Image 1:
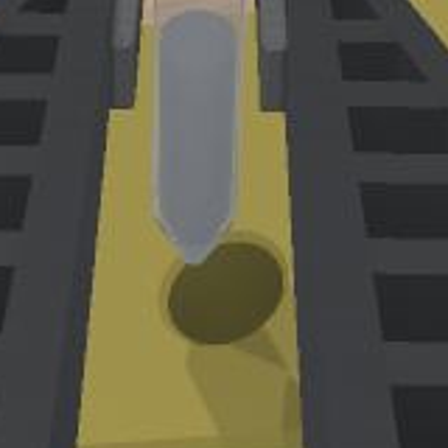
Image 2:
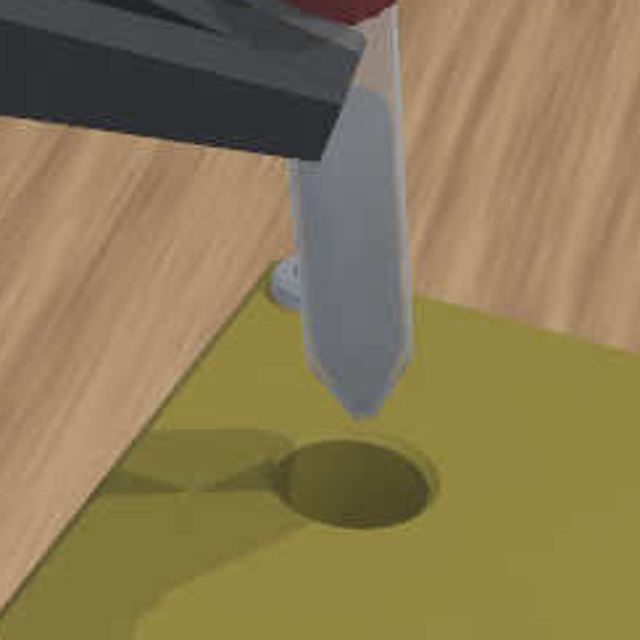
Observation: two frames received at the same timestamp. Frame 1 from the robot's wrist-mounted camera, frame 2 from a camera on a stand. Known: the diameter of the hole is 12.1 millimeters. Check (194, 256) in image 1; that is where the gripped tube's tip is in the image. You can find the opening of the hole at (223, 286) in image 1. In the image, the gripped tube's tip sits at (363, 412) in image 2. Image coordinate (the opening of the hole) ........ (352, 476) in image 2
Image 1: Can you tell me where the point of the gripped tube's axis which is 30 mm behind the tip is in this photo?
(198, 47)

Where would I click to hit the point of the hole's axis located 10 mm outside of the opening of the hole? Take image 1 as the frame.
(195, 219)

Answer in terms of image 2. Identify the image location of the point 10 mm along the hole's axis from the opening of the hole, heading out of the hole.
(364, 368)

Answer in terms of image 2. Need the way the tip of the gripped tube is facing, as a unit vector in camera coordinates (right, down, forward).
[0.09, 0.62, 0.78]

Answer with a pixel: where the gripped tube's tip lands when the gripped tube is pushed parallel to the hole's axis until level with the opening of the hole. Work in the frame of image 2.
(357, 465)

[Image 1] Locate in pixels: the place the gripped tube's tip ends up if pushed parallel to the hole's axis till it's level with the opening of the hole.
(208, 289)

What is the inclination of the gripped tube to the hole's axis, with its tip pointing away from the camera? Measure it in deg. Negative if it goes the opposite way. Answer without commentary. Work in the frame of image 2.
16

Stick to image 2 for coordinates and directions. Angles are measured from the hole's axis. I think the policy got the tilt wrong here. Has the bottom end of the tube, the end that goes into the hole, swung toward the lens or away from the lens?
away

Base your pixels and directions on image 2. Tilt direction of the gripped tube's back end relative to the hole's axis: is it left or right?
left

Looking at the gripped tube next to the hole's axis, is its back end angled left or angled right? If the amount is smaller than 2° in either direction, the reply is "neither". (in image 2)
left

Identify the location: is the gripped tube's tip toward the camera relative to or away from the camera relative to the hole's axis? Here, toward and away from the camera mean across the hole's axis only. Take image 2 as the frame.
away

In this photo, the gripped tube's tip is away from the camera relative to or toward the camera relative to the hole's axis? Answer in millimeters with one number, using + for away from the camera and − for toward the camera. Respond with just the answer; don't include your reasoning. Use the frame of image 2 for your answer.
2
